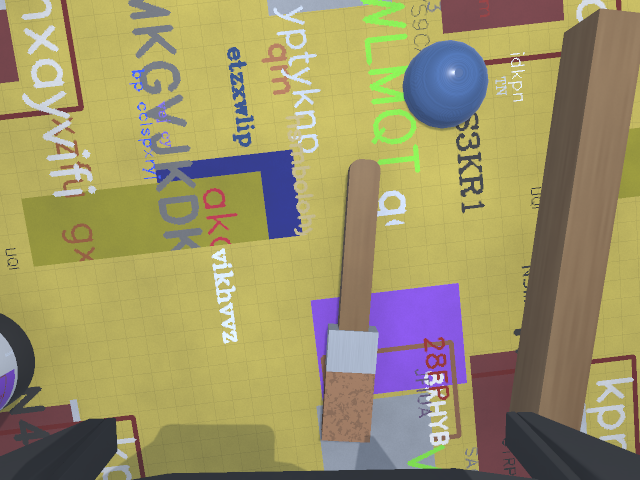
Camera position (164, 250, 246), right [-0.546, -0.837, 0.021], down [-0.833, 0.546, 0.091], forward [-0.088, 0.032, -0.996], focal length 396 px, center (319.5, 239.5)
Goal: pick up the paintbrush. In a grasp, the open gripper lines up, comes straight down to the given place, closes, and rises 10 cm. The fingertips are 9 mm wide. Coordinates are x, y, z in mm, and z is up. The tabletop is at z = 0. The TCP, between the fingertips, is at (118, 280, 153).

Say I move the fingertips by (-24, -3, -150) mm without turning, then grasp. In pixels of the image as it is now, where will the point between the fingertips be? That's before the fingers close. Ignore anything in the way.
(336, 322)

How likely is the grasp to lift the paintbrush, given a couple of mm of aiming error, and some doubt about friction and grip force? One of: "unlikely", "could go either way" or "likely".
likely

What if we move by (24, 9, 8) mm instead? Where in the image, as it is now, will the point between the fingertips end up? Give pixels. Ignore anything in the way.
(217, 388)

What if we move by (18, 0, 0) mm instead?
(272, 372)

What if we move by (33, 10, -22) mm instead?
(220, 317)
